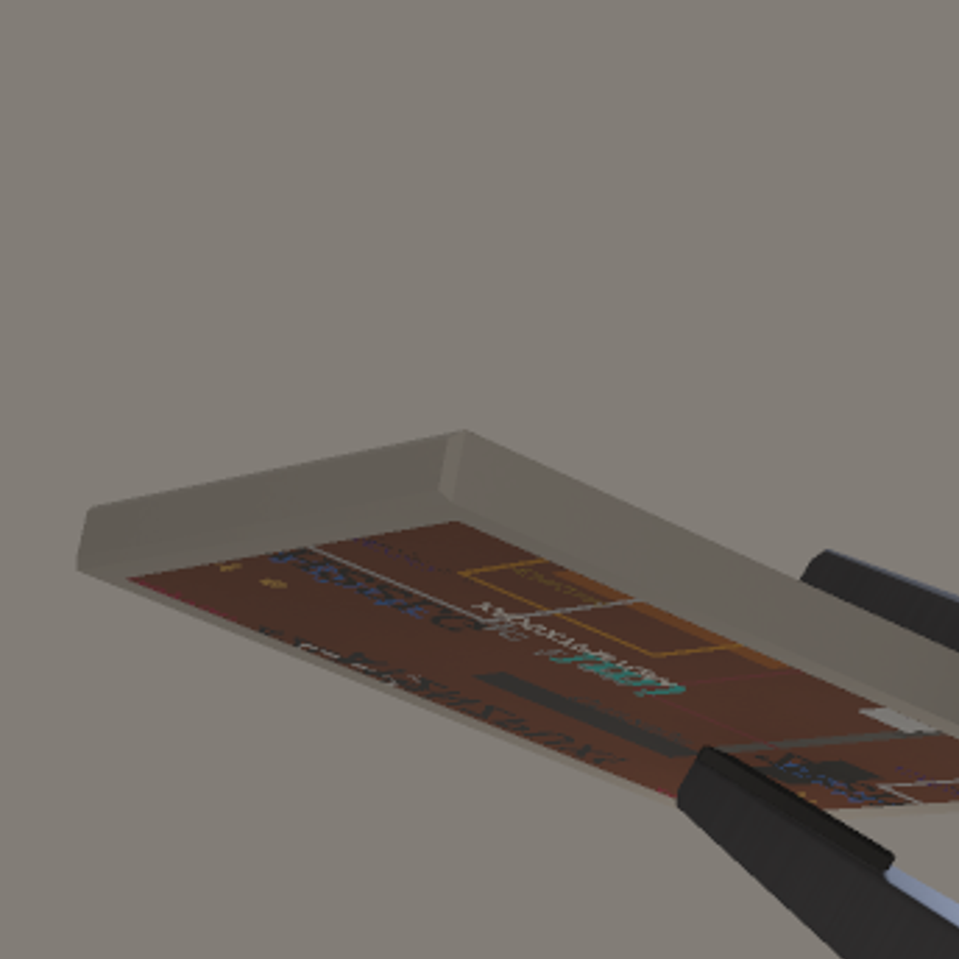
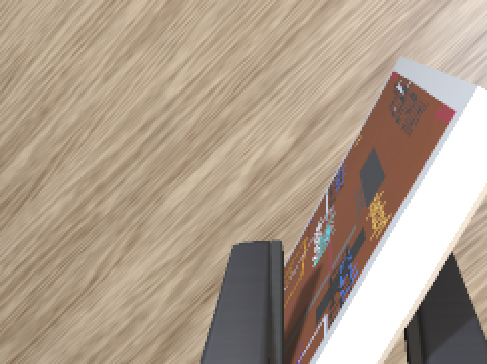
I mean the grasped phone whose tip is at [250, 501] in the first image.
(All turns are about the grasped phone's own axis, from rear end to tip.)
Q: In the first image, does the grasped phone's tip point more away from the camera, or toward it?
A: toward
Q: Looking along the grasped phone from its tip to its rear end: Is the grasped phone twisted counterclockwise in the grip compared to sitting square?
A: yes
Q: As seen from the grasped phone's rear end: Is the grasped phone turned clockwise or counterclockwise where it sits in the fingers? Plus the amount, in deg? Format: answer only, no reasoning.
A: 31 degrees clockwise
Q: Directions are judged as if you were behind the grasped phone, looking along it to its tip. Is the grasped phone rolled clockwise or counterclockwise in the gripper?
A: clockwise
